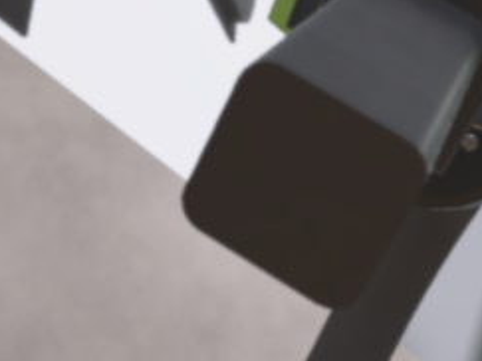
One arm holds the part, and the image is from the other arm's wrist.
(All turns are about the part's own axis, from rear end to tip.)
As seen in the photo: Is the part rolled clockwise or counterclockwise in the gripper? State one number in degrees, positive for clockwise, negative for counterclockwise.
15.4
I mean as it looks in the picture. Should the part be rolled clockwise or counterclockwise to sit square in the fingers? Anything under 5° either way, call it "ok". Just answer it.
Counterclockwise
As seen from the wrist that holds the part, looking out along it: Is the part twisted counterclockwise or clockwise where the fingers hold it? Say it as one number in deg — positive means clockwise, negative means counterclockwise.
-15.4
